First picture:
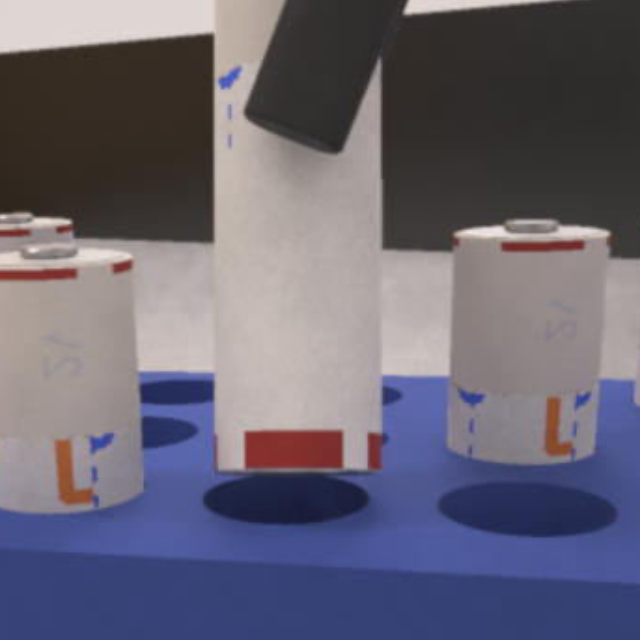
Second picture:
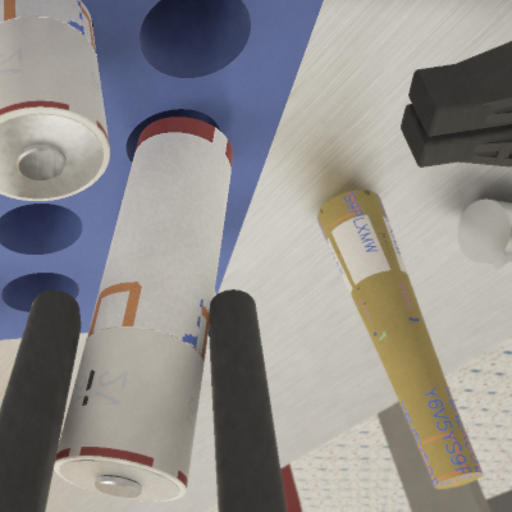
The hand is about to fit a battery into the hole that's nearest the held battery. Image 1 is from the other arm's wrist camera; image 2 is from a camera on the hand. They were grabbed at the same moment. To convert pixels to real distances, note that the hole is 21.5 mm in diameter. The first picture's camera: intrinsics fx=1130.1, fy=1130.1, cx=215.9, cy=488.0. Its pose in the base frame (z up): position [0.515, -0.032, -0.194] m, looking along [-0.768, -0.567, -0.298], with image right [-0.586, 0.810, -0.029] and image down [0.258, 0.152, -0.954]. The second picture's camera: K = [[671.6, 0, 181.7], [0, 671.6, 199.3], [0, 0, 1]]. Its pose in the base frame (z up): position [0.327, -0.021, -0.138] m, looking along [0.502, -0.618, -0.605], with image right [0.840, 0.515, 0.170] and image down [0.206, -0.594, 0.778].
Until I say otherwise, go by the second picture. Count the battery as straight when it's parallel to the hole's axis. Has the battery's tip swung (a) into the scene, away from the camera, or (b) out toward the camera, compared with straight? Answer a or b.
a

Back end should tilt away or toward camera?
away

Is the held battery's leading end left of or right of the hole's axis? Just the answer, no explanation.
Right

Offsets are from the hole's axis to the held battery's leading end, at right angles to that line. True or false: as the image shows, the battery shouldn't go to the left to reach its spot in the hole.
False

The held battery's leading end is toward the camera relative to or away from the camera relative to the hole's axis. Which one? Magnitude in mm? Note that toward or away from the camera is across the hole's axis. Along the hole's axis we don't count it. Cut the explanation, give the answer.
Toward, 1.3 mm

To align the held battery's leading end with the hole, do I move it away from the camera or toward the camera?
Away

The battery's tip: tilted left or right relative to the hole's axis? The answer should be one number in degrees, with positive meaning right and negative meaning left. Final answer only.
18

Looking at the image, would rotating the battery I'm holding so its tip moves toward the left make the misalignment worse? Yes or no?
No
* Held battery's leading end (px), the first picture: [297, 474]
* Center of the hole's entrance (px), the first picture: [285, 497]
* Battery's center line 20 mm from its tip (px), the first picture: [297, 315]
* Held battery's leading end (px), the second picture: [185, 150]
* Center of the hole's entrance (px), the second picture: [173, 144]
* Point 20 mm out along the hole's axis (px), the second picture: [189, 215]
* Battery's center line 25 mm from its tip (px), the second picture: [166, 244]
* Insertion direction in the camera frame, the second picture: [-0.17, -0.78, 0.61]
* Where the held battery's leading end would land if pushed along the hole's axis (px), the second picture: [182, 138]
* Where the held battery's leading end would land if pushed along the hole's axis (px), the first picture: [297, 502]
